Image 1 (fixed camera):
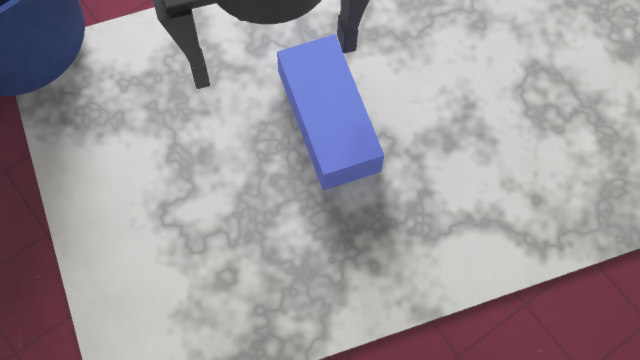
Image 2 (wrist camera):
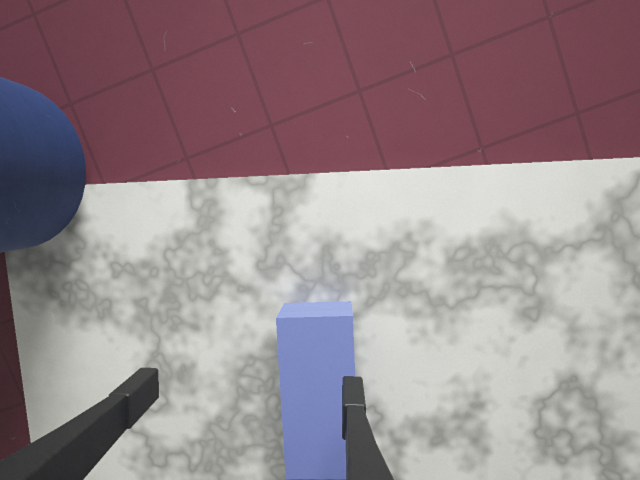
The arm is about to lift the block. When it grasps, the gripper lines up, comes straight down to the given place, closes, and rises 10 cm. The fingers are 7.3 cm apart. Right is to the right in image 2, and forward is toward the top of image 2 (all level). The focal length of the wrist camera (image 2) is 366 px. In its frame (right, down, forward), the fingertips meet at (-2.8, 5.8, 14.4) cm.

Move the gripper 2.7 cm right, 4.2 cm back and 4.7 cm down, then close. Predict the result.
It's held firmly, and lifts cleanly.

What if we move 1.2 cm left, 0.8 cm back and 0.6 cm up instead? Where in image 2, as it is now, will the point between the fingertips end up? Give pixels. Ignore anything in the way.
(214, 414)

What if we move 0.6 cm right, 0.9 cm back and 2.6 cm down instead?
(275, 377)
